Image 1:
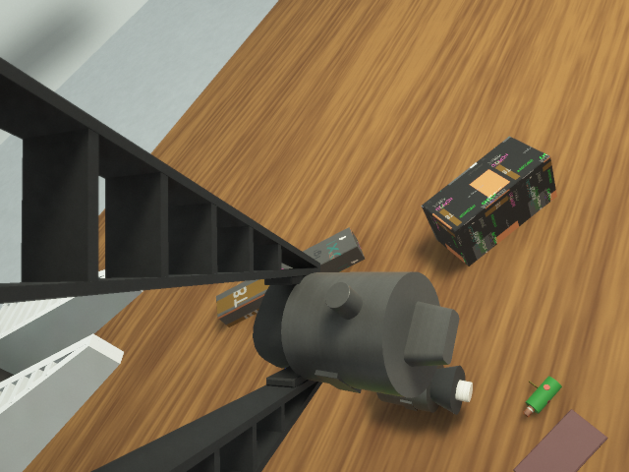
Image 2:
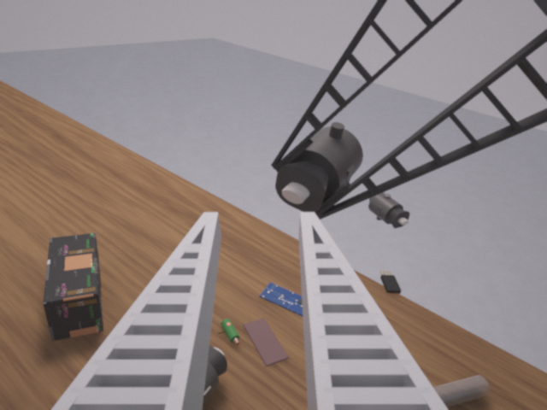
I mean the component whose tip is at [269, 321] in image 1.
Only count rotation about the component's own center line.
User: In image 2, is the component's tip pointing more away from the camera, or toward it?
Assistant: toward
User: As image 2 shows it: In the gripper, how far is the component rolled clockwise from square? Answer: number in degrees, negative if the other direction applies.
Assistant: -30
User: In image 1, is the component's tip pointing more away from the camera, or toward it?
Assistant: away
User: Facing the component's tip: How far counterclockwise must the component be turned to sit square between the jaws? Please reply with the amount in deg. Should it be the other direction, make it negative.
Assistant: -30
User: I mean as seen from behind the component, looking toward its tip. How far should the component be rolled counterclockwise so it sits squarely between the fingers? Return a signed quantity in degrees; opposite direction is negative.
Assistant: 30
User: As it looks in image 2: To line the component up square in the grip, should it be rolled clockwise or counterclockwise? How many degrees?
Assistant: clockwise, 30 deg
